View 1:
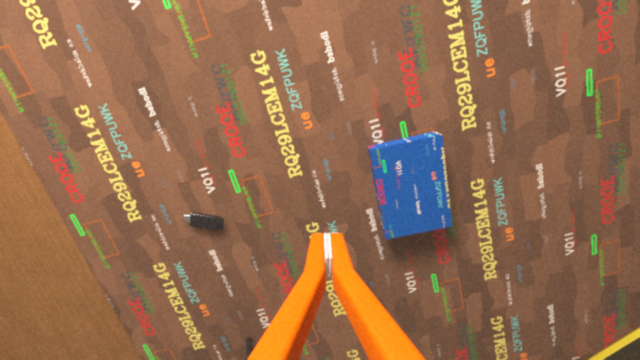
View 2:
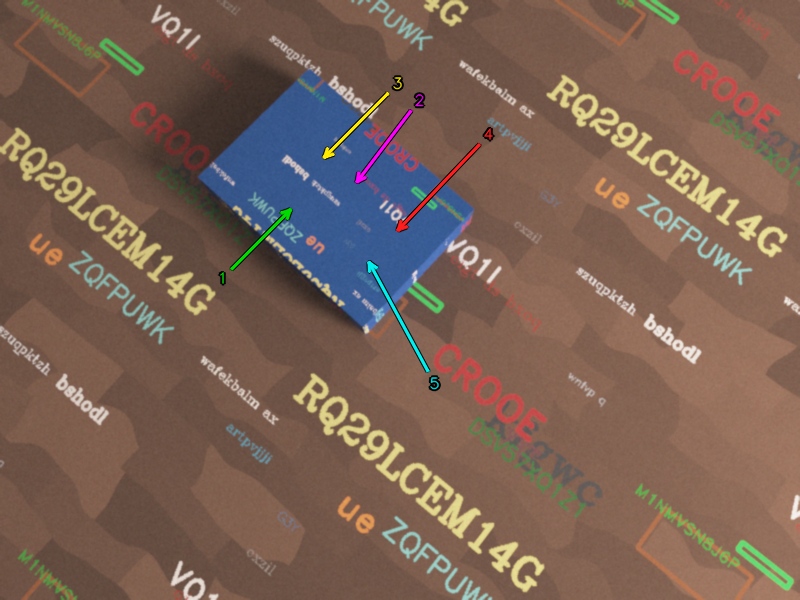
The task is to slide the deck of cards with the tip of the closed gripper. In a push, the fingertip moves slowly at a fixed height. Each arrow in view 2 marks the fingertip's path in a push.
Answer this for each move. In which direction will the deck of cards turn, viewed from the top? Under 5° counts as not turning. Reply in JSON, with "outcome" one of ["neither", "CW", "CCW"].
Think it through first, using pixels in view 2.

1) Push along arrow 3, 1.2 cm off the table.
Center of mass: (337, 200)
Path: (387, 93) to (324, 157)
Looking along the push, its line passes 1.7 cm right of the center of mass.
Pushing on the right turns it counterclockwise.
Answer: {"outcome": "CCW"}
